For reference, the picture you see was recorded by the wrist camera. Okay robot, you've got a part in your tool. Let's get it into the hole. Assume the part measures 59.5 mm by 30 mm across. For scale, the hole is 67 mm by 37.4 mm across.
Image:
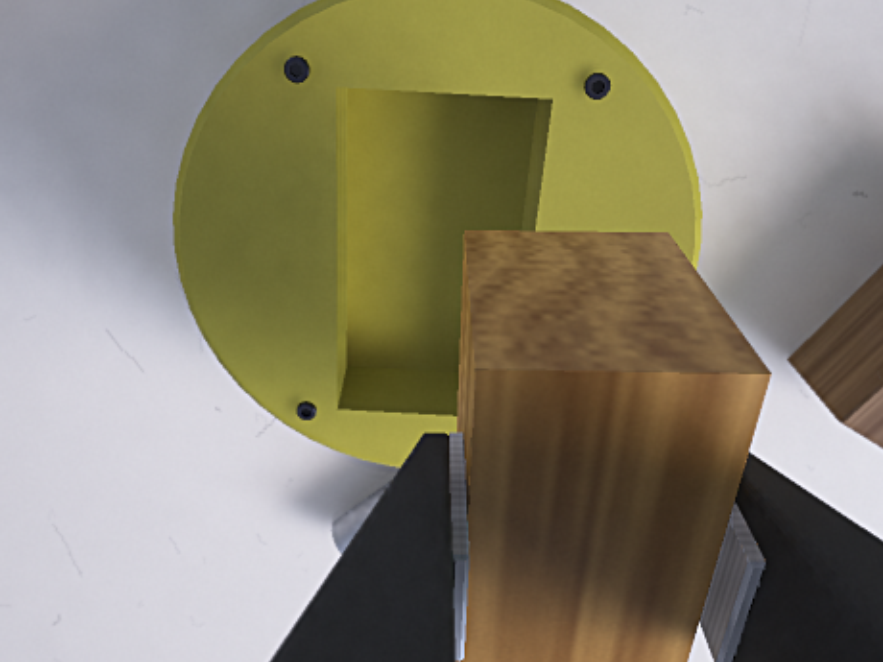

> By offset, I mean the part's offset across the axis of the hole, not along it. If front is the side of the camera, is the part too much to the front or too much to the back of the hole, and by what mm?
Too much to the back, 13.7 mm.

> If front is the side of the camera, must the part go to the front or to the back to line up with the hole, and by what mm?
To the front, 13.7 mm.

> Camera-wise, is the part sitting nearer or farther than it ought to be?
farther

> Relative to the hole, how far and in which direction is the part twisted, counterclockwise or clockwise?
It's twisted 2.6° counterclockwise.

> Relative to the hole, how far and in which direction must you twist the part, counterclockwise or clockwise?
Twist it 2.6° clockwise.

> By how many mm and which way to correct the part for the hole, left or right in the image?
17.7 mm left

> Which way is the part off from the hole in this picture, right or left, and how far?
Right, 17.7 mm

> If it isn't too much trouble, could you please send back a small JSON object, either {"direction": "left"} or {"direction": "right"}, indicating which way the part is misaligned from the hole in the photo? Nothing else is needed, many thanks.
{"direction": "right"}
